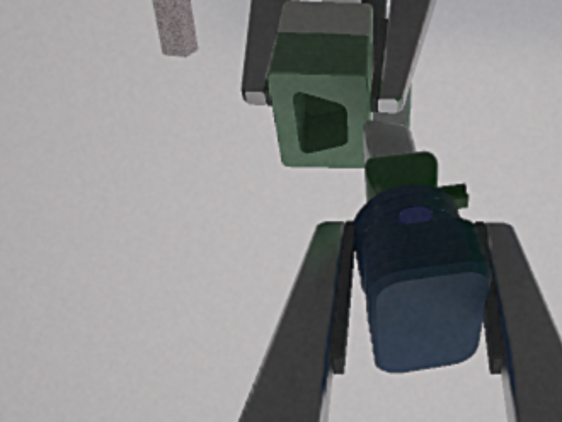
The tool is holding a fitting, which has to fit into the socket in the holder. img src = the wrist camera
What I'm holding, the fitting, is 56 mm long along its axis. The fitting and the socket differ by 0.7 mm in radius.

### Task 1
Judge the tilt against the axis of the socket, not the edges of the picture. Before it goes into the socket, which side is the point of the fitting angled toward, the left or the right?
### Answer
It's angled toward the left.

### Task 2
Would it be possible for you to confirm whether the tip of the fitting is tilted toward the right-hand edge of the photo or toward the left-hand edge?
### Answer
It is tilted toward the left-hand edge.

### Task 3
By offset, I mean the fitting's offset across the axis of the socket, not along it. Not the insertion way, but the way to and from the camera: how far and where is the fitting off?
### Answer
3.3 mm too close to the camera

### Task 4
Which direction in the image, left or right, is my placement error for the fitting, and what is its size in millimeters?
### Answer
Right, 16.5 mm
